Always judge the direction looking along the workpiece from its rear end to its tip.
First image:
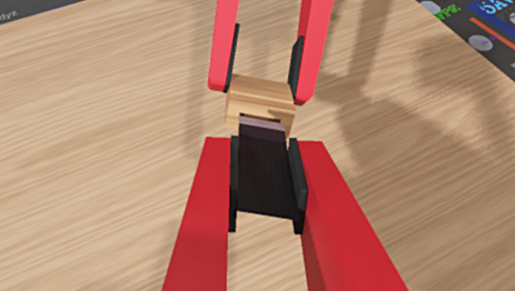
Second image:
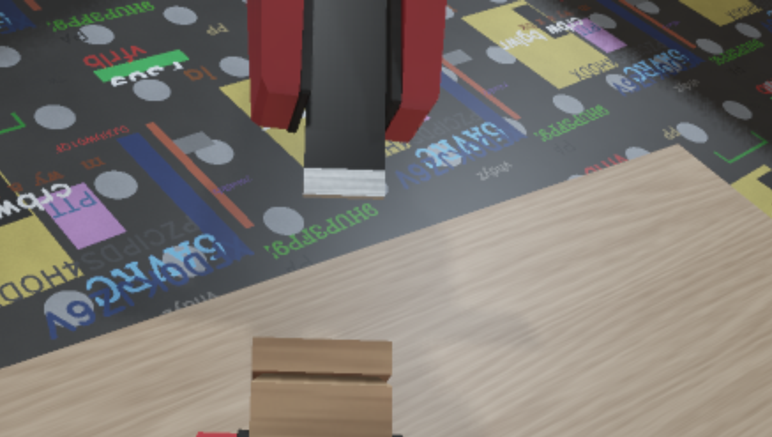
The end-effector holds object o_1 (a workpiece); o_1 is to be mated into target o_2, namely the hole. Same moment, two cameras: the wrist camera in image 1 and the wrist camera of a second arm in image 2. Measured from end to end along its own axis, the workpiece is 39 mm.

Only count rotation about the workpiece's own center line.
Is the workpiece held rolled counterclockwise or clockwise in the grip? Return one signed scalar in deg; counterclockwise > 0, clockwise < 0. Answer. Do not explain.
-8

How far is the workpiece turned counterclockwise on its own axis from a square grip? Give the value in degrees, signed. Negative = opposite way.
-8
